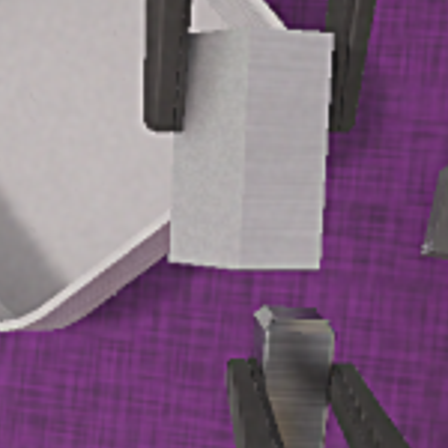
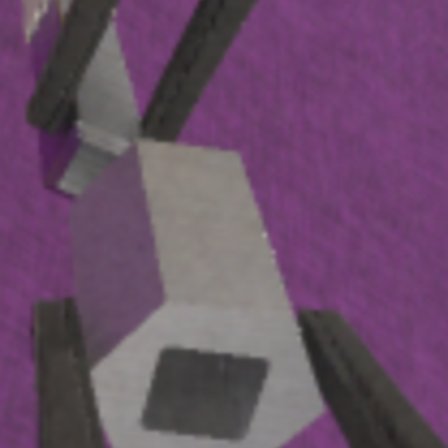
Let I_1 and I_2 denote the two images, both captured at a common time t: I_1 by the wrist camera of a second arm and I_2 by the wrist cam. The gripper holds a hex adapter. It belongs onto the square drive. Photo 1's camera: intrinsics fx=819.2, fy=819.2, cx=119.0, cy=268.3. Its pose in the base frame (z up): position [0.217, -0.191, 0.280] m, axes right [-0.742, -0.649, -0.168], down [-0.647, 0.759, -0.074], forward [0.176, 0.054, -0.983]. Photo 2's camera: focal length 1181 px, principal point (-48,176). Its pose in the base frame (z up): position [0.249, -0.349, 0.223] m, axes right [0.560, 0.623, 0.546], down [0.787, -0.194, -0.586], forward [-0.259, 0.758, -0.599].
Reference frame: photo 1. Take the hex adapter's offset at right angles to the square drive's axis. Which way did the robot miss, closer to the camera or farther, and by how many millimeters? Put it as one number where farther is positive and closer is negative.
-3.7 mm

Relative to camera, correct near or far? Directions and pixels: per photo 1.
Far

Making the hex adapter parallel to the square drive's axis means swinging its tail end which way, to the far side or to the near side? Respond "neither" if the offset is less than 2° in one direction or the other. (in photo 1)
near side

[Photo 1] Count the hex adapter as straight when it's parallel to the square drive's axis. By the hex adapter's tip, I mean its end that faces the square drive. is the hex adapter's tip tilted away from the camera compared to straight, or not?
no

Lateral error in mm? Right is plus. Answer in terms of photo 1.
-9.3 mm

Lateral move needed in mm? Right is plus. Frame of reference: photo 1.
9.3 mm

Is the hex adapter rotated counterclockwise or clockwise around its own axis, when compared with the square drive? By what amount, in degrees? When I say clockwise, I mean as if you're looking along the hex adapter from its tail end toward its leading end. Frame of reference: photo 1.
counterclockwise, 17°

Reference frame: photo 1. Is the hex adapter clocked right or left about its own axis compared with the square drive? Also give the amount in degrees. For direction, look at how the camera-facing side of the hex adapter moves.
right, 17°
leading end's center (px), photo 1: (246,261)
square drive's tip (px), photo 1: (294,312)
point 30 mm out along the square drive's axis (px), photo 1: (309,147)
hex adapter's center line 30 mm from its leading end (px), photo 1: (254,90)
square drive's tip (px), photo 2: (96,174)
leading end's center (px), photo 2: (167,219)
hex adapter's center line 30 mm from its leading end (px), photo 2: (194,349)
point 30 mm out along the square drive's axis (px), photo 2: (114,277)
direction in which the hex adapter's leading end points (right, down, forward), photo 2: [0.04, -0.51, 0.86]
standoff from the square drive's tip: 9.5 mm
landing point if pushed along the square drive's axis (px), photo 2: (159,189)
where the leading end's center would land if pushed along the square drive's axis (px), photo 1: (242,313)

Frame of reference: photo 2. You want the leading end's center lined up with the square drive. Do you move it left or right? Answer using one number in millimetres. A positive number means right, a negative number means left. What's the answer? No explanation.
-8.8

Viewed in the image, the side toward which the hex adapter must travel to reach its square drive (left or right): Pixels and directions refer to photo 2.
Left

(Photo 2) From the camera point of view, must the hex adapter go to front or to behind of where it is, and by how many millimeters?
To front, 4.8 mm

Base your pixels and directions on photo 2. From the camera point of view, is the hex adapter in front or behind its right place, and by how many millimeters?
Behind, 4.8 mm

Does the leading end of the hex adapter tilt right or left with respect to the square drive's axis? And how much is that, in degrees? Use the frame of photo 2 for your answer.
right, 2°
